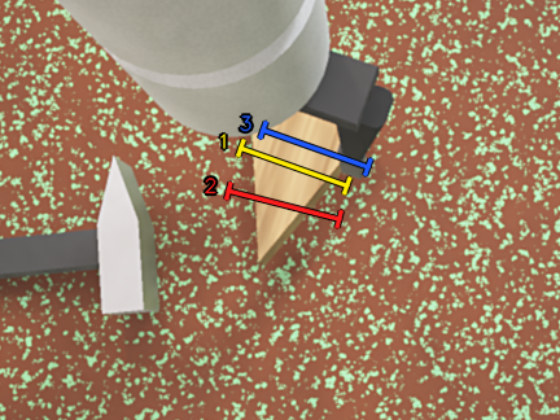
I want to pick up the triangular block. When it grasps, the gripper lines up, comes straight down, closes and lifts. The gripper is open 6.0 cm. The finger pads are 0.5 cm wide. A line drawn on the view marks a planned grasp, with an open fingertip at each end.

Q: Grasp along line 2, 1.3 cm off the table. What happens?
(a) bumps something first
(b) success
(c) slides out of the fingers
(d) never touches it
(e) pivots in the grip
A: b
